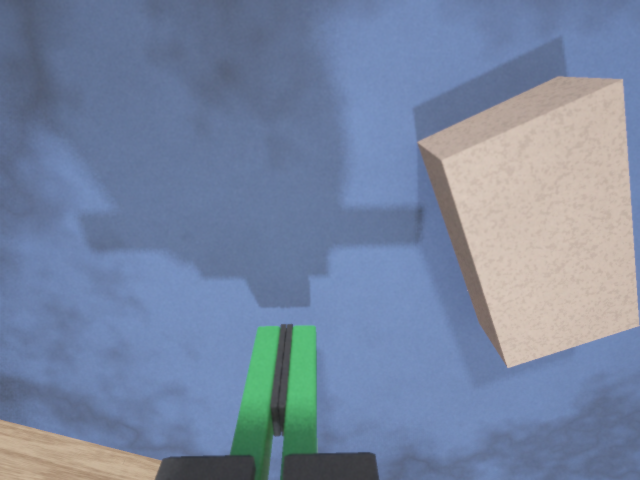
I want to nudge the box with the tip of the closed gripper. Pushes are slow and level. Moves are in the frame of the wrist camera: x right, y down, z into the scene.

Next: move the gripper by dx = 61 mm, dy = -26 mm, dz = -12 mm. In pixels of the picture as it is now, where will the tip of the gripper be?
(510, 253)

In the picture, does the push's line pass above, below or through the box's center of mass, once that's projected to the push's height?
Through it

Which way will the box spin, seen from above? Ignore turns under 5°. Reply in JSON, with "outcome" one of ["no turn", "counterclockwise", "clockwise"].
{"outcome": "no turn"}
